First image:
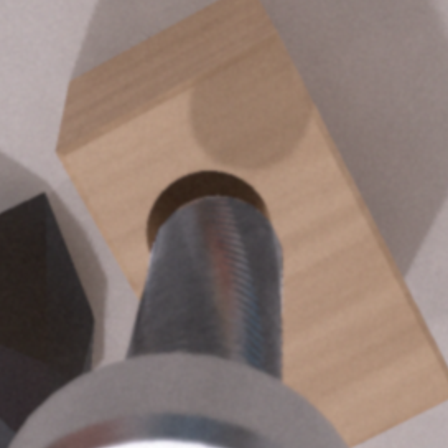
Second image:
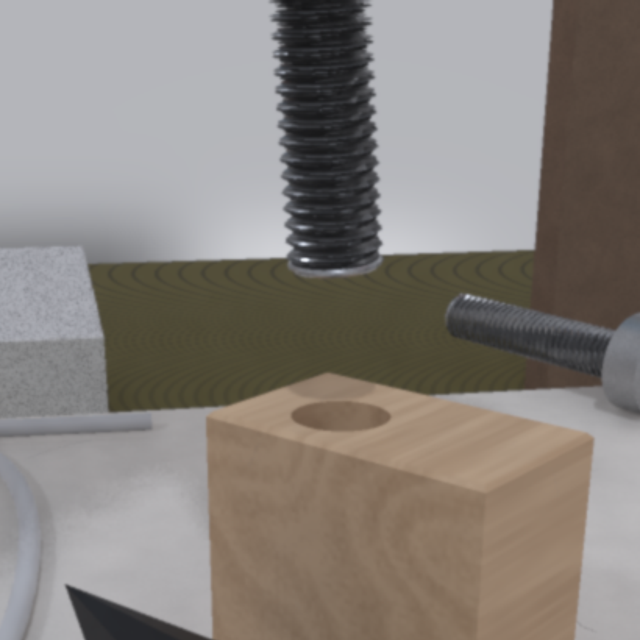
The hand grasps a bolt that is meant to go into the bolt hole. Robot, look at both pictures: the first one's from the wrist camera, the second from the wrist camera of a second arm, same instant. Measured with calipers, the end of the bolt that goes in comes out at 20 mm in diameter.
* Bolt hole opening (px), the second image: (340, 415)
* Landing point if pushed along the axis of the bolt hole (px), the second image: (333, 410)
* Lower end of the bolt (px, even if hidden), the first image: (218, 257)
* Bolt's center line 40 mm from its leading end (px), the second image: (323, 57)
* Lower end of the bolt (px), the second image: (335, 266)
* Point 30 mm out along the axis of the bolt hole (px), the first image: (217, 281)
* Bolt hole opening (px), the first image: (209, 232)
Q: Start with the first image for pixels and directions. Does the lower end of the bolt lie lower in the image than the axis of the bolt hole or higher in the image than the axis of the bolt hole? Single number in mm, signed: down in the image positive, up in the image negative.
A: -3.9
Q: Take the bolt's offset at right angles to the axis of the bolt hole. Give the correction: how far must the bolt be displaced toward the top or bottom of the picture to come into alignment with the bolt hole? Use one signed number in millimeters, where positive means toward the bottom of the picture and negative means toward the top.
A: +3.9 mm
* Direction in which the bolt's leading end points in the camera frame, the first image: [0.07, -0.34, 0.94]
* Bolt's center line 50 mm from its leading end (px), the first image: (202, 373)
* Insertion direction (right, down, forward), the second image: [-0.01, 0.91, 0.41]
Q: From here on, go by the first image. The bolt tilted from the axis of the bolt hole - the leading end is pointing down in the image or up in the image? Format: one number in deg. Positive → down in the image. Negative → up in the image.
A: -1.5
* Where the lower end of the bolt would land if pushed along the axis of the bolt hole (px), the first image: (209, 209)
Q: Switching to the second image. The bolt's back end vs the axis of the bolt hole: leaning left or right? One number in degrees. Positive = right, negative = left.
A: -3.9
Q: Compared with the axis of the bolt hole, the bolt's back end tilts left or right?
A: Left
